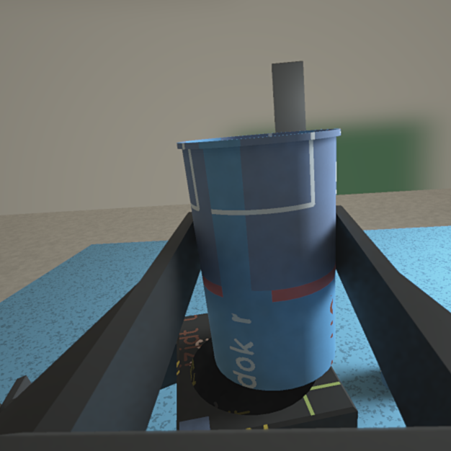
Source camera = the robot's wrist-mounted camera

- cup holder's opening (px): [253, 362]
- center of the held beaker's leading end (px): [274, 347]
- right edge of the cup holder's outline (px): [317, 359]
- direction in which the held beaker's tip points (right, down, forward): [0.08, 0.98, 0.20]
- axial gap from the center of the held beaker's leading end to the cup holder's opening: 3 mm
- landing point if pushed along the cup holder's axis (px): [274, 354]
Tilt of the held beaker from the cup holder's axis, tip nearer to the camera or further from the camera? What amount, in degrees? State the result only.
4° nearer
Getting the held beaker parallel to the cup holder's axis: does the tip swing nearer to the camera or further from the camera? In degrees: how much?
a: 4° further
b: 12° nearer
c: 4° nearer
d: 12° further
a
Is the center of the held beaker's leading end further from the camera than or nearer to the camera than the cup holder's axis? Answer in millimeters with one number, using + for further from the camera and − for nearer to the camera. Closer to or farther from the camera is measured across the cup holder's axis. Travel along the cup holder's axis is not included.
4
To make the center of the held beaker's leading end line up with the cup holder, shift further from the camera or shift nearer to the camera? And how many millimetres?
4 mm nearer
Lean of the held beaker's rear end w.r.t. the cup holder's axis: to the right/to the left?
left
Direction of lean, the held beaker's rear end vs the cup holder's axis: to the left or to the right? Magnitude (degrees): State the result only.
2° left
